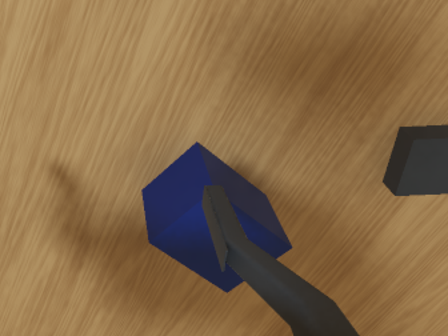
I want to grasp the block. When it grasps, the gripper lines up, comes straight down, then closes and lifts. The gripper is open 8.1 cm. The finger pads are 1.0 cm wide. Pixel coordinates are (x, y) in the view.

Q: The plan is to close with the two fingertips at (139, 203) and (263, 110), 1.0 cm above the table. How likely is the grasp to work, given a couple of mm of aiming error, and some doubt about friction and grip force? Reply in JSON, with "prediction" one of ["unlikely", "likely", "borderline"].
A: {"prediction": "borderline"}
